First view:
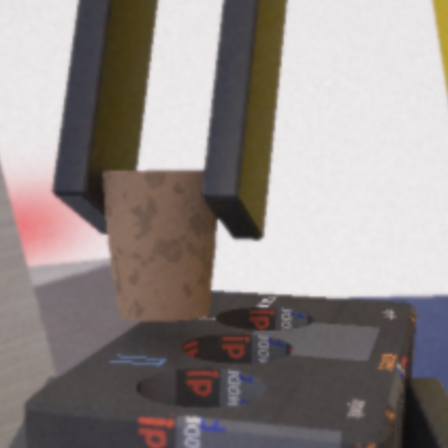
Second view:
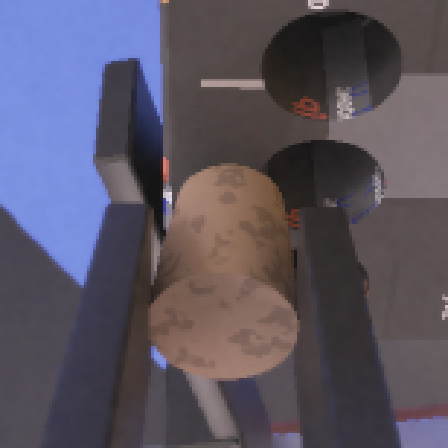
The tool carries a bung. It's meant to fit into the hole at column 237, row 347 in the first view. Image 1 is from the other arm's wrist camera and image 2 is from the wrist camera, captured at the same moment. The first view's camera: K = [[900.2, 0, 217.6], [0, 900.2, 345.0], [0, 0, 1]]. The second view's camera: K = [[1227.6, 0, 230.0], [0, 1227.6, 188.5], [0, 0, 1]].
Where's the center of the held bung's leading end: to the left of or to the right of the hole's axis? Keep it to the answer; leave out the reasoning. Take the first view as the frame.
Left
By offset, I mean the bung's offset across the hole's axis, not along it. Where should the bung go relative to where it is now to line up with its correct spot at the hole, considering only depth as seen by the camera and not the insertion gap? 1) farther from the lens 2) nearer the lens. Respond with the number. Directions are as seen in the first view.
2
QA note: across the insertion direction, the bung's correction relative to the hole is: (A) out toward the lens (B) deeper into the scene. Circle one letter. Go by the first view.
A
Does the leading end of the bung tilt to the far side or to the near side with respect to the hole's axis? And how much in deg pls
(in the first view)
5.5° to the near side
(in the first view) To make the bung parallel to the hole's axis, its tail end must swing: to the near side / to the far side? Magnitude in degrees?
5.5° to the near side
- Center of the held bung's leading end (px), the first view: (164, 314)
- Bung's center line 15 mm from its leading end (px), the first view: (162, 229)
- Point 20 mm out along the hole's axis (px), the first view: (239, 233)
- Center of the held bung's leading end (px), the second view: (230, 206)
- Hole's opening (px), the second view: (320, 187)
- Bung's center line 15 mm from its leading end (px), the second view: (225, 276)
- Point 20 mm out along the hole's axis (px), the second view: (327, 287)
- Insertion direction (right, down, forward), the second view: [0.00, -0.70, 0.71]
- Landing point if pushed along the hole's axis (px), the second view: (230, 183)
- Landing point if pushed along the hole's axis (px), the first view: (164, 341)
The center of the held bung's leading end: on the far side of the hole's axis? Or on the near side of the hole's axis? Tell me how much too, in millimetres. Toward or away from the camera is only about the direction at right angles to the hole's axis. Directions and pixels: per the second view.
1.5 mm to the near side
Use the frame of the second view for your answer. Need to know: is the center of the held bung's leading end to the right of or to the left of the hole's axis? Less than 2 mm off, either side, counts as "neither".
Left
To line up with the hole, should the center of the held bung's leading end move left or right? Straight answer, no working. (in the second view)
Right
